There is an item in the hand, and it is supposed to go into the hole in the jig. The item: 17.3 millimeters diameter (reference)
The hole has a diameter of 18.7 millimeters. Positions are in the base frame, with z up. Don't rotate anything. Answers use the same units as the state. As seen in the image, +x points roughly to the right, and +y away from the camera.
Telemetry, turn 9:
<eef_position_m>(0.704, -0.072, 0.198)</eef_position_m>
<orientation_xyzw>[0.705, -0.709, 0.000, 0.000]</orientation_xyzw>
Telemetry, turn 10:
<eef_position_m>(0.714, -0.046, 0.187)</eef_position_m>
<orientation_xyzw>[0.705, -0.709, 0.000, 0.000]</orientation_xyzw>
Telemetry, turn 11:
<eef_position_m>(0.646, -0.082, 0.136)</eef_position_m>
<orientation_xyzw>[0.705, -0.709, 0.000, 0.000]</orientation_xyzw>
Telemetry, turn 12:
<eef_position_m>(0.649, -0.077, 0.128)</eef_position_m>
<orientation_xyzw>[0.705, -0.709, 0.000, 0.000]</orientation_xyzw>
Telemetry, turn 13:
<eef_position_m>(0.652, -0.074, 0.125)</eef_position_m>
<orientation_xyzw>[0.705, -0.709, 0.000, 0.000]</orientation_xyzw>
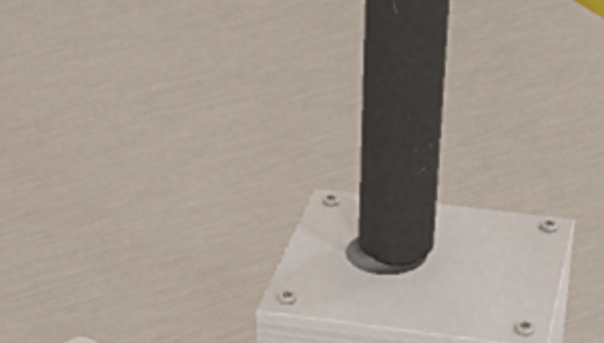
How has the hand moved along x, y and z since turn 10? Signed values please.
(-0.062, -0.028, -0.062)
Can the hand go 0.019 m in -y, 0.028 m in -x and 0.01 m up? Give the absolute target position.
(0.624, -0.093, 0.135)
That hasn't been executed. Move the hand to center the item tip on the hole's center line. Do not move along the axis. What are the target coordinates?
(0.650, -0.075, 0.125)
